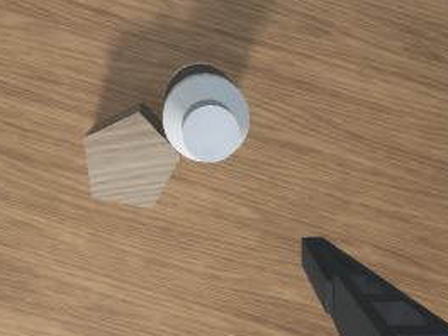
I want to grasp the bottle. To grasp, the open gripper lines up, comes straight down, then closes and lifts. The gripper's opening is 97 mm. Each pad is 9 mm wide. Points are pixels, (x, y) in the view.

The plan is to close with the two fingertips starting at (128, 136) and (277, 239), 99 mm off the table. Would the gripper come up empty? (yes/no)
yes
